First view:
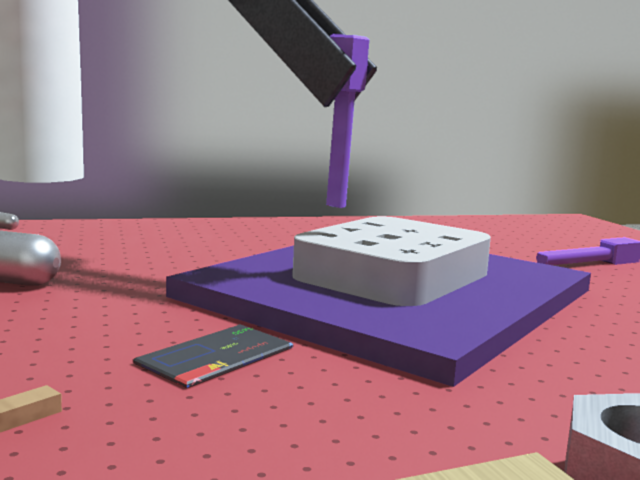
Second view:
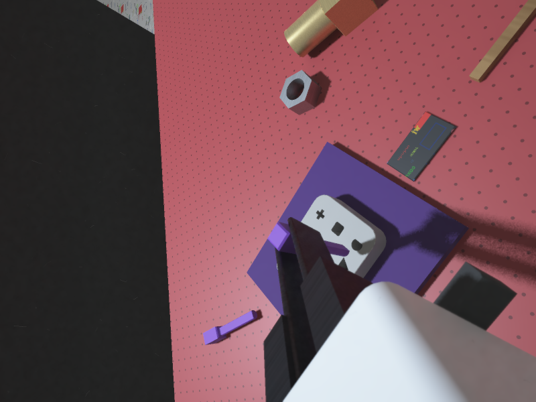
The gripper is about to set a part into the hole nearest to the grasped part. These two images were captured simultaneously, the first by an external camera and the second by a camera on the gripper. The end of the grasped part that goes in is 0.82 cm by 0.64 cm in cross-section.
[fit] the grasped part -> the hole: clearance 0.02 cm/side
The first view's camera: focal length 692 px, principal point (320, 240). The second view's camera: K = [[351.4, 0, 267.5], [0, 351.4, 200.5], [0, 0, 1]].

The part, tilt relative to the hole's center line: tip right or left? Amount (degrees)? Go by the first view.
2 deg left
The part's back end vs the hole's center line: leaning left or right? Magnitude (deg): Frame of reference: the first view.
2 deg right
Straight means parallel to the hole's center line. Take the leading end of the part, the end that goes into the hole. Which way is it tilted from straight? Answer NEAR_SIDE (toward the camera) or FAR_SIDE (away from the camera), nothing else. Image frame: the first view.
FAR_SIDE
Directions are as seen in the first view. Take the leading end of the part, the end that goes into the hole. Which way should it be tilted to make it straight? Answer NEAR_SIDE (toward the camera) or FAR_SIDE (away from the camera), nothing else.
NEAR_SIDE
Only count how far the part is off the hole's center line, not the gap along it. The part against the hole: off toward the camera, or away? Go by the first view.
away
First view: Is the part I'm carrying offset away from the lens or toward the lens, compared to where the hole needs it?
It's offset away from the lens.
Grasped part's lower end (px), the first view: (335, 206)
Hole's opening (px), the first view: (327, 235)
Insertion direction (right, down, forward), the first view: [-0.05, 0.98, 0.21]
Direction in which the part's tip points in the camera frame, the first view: [-0.07, 0.97, 0.24]
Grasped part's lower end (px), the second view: (344, 250)
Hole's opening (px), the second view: (356, 244)
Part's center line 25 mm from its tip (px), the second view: (323, 245)
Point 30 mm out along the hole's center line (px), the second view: (334, 240)
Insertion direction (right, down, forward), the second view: [0.66, 0.19, 0.73]
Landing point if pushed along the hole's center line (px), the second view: (352, 251)
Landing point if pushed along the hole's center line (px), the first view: (334, 233)
